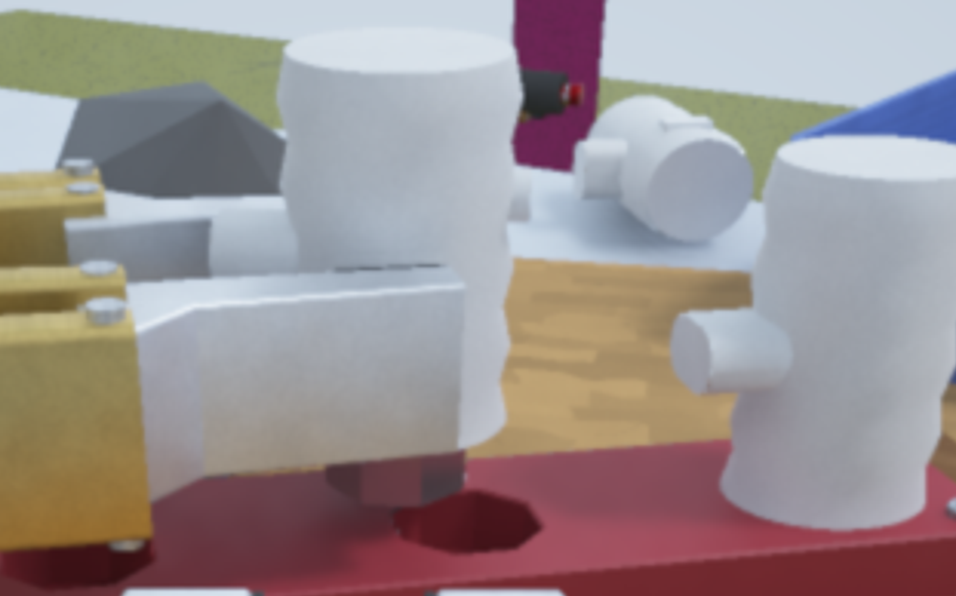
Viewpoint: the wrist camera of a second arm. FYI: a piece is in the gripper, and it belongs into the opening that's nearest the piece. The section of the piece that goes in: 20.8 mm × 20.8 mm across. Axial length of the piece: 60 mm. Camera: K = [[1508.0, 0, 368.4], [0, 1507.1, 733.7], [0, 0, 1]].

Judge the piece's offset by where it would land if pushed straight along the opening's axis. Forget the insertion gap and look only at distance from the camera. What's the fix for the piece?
Move it toward the camera.

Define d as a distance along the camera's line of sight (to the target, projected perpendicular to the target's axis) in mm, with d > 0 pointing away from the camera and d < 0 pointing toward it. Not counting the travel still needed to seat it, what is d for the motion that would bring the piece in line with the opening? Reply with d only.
-4.5

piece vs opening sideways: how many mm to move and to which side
10.7 mm, right

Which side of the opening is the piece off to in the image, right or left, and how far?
Left, 10.7 mm

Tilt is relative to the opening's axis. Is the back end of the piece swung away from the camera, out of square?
No
